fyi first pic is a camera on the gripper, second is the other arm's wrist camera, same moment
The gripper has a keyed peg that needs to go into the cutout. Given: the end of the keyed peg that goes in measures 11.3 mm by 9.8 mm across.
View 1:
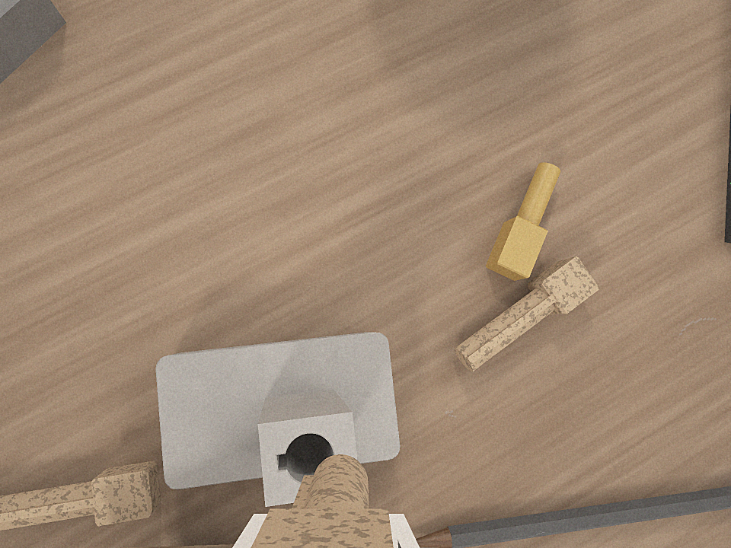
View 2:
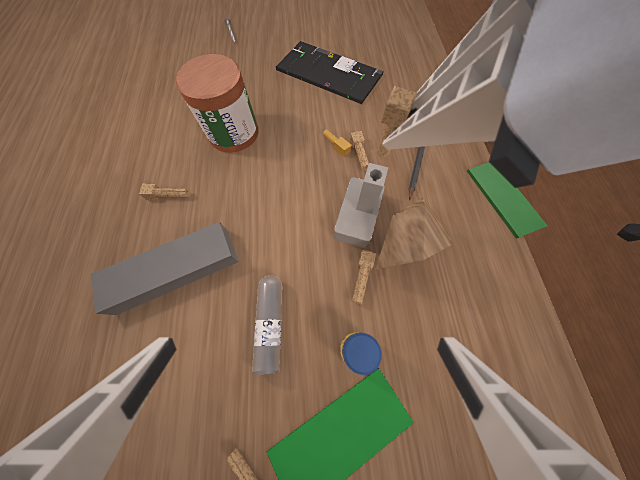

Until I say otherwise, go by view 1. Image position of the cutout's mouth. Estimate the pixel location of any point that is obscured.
(309, 458)

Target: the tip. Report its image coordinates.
(340, 482)

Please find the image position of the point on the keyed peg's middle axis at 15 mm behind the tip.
(336, 509)

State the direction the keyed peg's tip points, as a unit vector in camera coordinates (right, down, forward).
[0.00, 0.08, 1.00]

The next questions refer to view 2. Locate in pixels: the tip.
(383, 152)

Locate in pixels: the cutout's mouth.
(376, 174)

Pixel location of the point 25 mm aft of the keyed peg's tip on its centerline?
(391, 130)

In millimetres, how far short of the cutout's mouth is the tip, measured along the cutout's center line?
22.0 mm

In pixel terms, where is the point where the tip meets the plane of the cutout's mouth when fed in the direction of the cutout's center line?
(377, 170)

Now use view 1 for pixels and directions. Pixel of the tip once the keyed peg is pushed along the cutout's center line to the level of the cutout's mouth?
(330, 456)

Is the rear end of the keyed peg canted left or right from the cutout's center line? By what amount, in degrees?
7° left

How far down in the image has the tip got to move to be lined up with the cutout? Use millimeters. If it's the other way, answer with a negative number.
+0.4

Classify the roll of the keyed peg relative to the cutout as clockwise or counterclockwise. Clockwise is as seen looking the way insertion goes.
Clockwise

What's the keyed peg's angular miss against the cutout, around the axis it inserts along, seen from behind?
6 degrees clockwise

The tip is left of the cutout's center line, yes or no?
No

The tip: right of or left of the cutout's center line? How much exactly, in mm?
4.5 mm right

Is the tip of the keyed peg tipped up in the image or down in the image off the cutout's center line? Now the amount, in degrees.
1° up
